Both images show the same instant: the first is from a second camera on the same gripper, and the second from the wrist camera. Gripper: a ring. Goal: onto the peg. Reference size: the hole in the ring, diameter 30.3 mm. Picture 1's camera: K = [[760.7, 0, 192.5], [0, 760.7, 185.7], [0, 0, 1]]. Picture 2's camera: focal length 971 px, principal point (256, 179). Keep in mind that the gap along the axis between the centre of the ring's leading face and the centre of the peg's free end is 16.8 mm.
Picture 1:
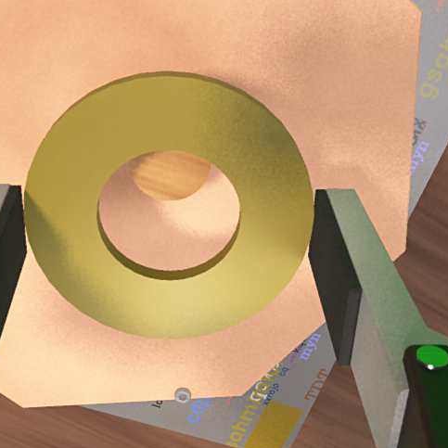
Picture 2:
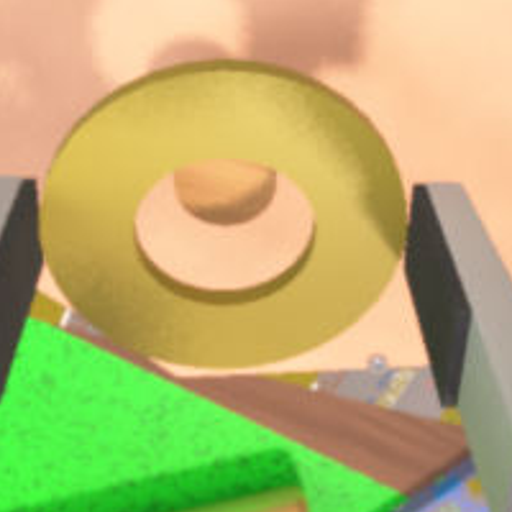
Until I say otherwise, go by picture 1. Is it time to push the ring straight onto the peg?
Yes. It's lined up and straight, so slide it straight on.
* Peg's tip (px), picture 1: (169, 163)
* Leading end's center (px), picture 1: (169, 209)
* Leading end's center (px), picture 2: (224, 220)
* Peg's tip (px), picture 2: (225, 184)
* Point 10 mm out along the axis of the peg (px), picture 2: (224, 215)
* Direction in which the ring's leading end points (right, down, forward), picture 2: [-0.04, -0.55, 0.84]
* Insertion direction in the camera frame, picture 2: [-0.02, -0.55, 0.84]
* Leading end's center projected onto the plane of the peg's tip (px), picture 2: (225, 167)
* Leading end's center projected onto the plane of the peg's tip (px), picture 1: (169, 178)
